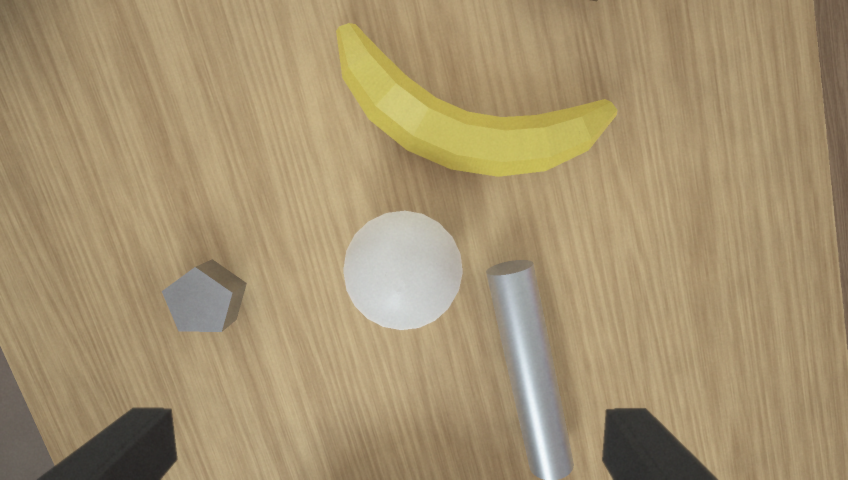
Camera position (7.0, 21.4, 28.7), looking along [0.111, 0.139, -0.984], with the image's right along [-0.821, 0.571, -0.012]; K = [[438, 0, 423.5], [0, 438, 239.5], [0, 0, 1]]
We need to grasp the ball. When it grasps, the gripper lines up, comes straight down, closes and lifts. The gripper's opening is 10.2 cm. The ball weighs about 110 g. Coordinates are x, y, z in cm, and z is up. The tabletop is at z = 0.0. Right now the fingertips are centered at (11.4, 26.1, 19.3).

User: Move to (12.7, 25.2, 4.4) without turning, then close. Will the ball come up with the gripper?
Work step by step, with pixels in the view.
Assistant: Open fingertips: (296, 274) and (474, 273)
Their height above the table: 4.4 cm
Way in: clear.
The fingers overlap it by 2.6 cm from their tips.
Width at the pads: 6.6 cm
Once gripped, the pads press on it about 10° from head-on.
Weight: about 110 g
Center of mass: (403, 269), 0.0 cm horizontally from the middle of where it's gripped
The pads can hold that.
Answer: Yes.

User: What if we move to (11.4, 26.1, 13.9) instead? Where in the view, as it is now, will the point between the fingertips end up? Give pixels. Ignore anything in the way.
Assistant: (401, 342)

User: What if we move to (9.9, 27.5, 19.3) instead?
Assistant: (472, 443)

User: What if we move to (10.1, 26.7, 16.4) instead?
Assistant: (445, 368)

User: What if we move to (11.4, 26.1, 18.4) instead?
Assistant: (390, 411)

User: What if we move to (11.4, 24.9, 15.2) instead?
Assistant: (378, 330)

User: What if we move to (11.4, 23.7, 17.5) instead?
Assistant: (341, 325)

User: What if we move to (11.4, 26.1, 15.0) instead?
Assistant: (399, 356)
